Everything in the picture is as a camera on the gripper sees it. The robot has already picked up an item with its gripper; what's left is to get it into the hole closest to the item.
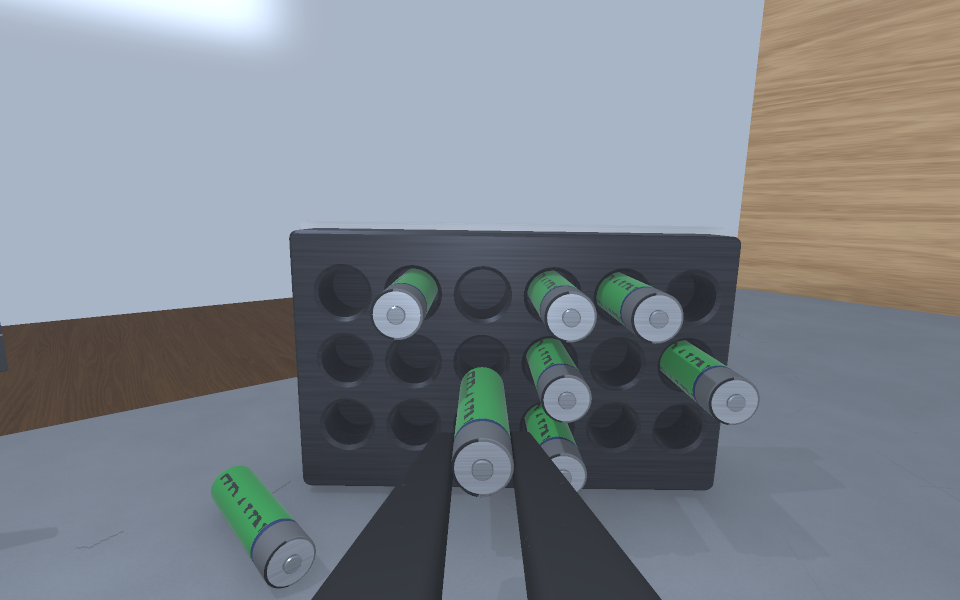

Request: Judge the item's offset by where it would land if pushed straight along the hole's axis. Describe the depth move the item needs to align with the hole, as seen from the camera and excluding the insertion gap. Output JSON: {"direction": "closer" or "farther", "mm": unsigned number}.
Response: {"direction": "closer", "mm": 5.5}
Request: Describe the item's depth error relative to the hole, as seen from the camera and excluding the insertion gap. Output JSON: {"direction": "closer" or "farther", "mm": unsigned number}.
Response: {"direction": "farther", "mm": 5.5}
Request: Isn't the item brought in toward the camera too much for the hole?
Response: No
